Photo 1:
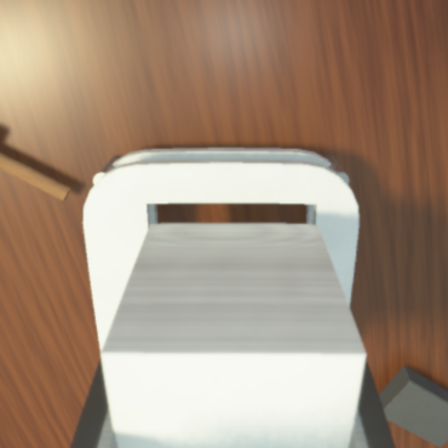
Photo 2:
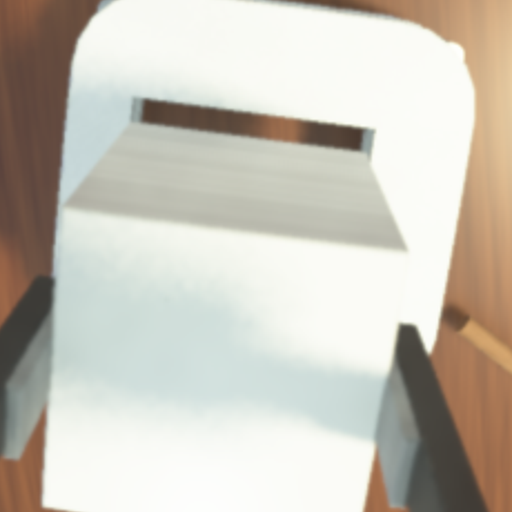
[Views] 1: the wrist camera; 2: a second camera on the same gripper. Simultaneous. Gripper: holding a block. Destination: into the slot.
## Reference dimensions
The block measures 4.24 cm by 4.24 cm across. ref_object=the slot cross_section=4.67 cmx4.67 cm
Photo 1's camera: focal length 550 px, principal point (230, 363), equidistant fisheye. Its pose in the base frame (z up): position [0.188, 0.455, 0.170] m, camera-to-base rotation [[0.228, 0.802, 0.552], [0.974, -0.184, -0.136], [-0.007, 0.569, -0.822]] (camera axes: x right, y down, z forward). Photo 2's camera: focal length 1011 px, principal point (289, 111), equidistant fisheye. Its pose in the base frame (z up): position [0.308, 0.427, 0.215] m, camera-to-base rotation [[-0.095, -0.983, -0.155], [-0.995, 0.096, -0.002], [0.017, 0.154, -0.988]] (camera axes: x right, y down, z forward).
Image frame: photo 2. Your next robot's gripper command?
It's lined up and straight, so slide it straight in.
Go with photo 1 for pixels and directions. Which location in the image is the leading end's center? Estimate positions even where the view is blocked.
(233, 296)
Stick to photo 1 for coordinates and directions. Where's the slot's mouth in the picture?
(231, 279)
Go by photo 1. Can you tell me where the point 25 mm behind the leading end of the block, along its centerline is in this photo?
(233, 346)
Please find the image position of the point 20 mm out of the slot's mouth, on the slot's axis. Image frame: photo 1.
(231, 313)
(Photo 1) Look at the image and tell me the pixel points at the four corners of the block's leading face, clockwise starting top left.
(150, 223), (316, 223), (305, 361), (160, 361)
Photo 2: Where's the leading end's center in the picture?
(233, 250)
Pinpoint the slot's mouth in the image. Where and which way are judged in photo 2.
(239, 230)
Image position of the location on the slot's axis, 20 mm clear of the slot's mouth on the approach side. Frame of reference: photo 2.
(235, 261)
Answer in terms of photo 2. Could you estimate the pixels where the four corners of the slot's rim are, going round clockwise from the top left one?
(132, 96), (376, 128), (340, 355), (109, 325)
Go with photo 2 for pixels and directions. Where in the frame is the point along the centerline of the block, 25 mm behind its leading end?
(227, 296)
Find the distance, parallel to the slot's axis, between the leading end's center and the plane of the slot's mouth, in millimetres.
11.8 mm
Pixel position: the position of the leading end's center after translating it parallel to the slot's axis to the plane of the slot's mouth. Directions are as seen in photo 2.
(235, 232)
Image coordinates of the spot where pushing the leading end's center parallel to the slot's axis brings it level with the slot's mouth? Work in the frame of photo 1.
(233, 277)
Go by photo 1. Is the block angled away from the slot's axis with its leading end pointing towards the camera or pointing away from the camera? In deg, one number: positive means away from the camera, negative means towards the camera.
0
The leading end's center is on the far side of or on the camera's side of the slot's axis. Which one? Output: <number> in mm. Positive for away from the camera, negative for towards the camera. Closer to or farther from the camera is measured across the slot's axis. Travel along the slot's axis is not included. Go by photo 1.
-0.5
